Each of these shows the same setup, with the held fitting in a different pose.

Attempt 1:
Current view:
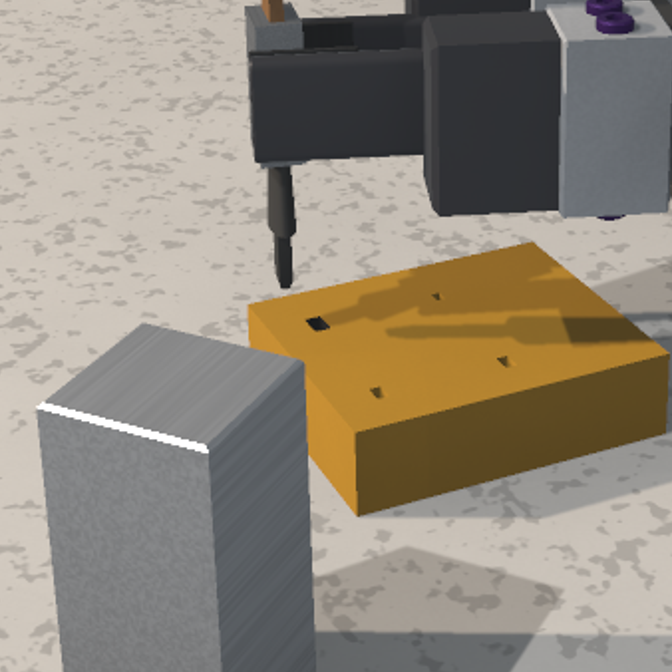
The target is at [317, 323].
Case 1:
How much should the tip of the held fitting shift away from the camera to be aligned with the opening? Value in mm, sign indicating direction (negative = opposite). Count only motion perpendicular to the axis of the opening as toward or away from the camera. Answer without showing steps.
3.0

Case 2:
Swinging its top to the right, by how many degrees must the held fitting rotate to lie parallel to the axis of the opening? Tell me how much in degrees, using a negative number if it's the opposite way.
0.0

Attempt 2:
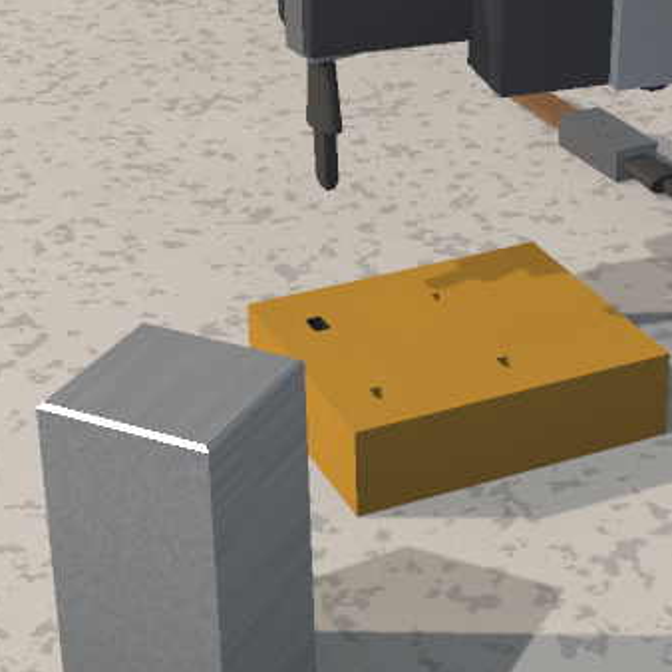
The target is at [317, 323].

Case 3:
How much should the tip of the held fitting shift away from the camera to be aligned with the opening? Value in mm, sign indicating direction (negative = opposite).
-2.9

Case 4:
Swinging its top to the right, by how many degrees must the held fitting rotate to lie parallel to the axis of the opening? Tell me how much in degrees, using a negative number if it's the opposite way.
1.0

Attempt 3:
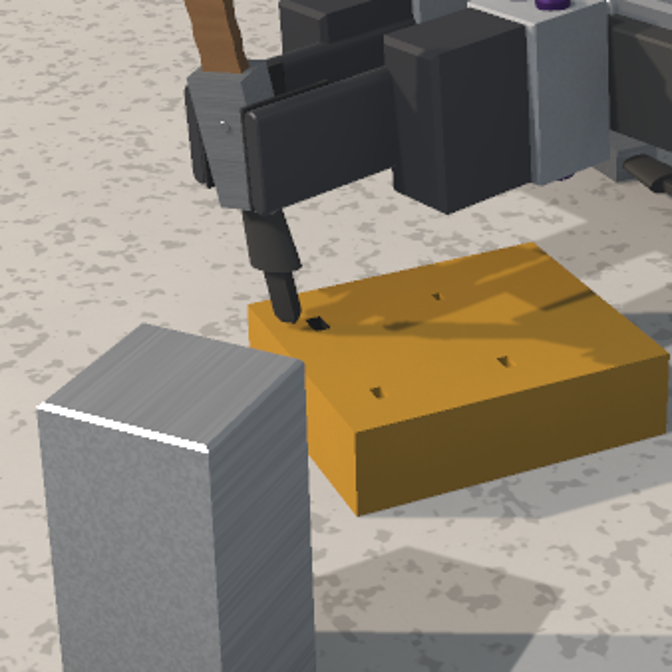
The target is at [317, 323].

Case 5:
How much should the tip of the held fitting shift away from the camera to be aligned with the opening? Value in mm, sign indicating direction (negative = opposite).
1.8

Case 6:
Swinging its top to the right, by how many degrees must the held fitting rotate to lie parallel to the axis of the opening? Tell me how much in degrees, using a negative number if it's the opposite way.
10.2

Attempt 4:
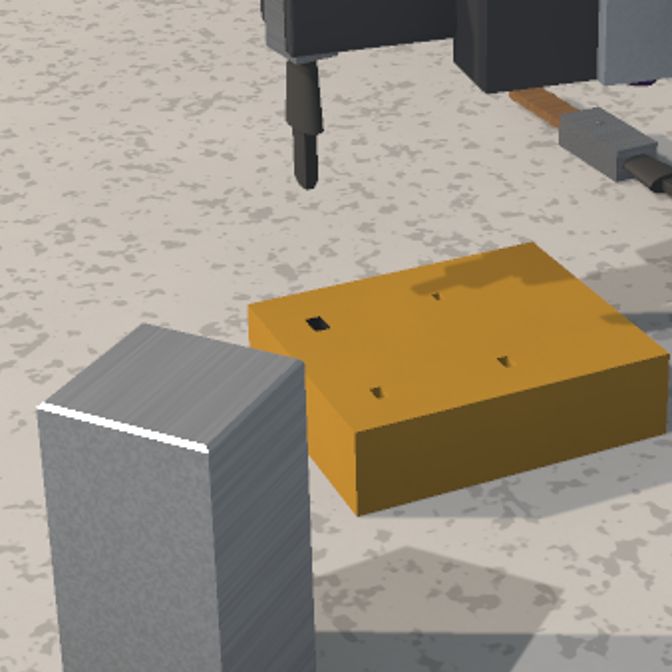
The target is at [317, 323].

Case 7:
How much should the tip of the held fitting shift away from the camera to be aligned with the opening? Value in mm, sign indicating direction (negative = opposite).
-0.3

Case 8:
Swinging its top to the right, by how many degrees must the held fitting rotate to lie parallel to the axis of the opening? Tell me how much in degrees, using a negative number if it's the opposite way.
0.0

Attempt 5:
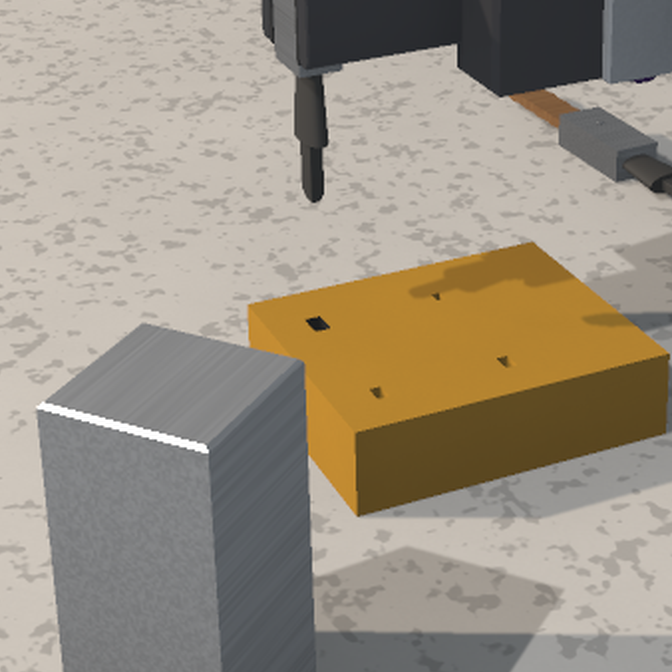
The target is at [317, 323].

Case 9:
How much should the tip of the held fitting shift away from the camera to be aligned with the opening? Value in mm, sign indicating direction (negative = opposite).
0.0

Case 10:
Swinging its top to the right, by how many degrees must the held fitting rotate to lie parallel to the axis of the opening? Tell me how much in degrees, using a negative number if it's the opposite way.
0.0

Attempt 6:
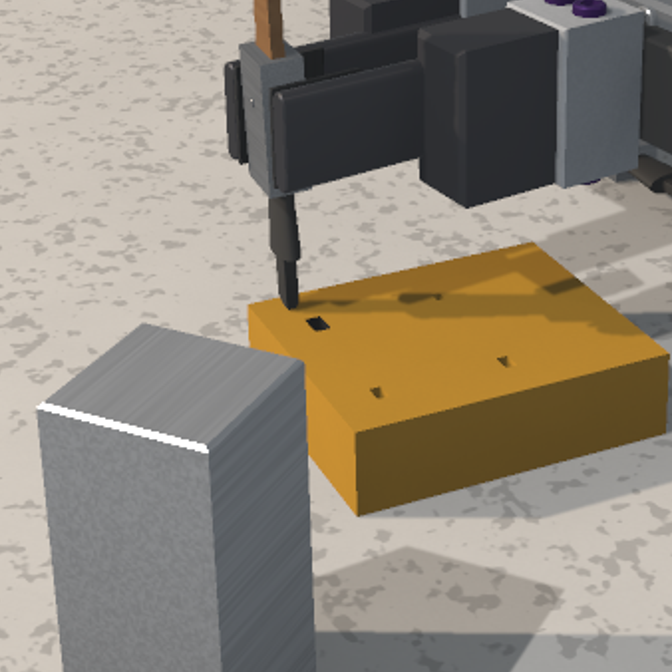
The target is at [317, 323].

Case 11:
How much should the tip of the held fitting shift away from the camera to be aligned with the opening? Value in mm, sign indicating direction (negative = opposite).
-6.7

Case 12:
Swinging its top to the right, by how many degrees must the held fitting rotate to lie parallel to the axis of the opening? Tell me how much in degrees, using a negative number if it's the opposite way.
1.6

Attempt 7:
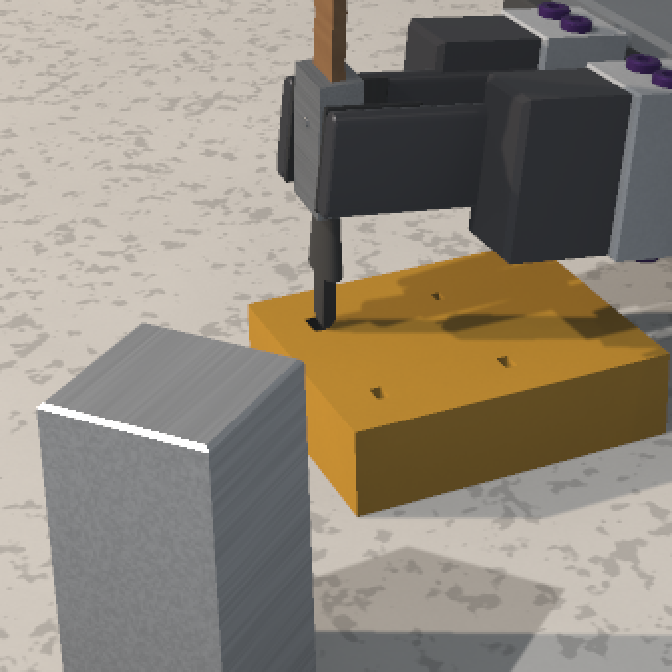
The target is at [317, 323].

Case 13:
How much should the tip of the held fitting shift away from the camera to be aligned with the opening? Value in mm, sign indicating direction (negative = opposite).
0.7

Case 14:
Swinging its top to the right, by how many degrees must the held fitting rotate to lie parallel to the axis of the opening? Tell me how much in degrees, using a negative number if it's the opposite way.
-2.5

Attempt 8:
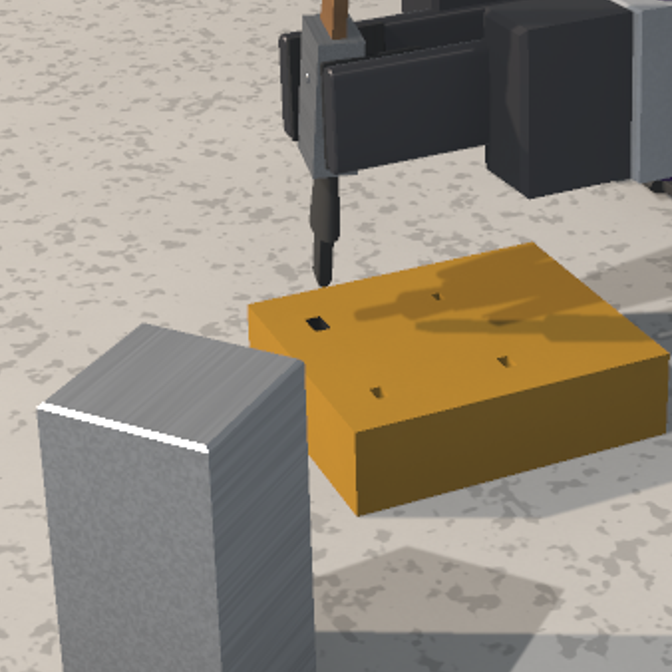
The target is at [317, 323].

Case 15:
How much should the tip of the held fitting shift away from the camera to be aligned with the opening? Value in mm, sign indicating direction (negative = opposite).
1.1

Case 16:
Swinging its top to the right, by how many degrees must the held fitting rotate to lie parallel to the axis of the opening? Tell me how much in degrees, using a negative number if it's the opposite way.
-3.8
